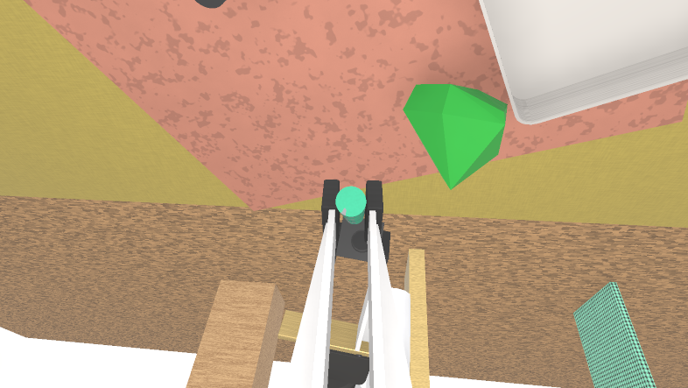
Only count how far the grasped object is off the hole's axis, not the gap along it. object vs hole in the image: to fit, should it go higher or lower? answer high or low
low

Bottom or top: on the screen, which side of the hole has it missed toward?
top

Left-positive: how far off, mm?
5 mm

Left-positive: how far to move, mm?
-5 mm
